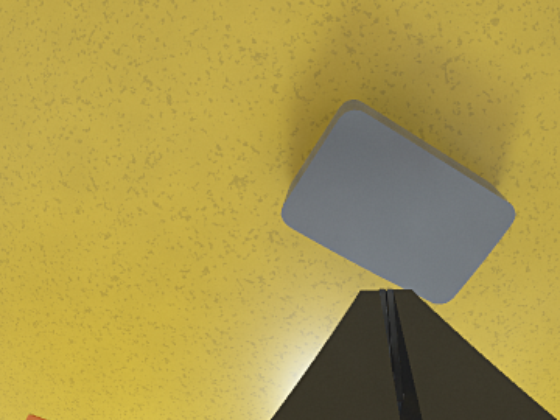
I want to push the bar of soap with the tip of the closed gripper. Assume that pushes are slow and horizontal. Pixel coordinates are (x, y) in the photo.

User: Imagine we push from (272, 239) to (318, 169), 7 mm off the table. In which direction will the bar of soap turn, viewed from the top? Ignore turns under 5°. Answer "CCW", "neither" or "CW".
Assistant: CW
